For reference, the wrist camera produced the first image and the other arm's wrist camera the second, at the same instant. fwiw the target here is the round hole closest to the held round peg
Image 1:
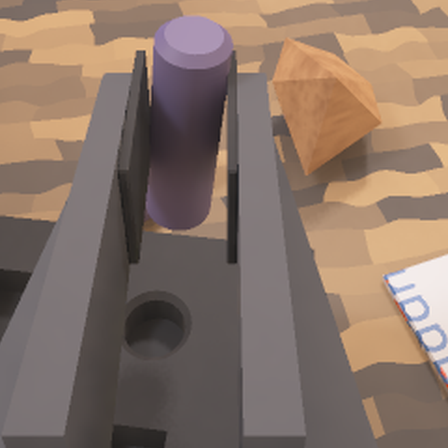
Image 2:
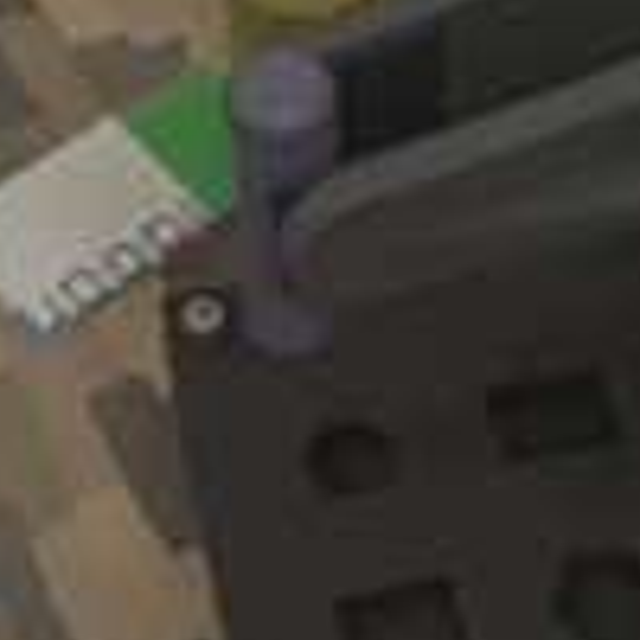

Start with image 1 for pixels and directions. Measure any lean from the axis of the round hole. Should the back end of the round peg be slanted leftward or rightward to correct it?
It should be slanted leftward.
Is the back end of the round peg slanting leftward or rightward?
It slants rightward.
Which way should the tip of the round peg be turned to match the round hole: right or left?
Right
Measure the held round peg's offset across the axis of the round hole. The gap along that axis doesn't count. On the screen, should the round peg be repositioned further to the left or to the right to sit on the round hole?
It should be repositioned further to the left.
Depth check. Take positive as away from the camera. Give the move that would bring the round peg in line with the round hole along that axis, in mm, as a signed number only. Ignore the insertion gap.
-6
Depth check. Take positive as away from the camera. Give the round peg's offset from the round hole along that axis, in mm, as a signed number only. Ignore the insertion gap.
+6
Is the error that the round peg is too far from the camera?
Yes
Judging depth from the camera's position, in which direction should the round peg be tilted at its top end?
Away from the camera's position
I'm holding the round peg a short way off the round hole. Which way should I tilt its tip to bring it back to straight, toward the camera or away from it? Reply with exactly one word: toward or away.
toward
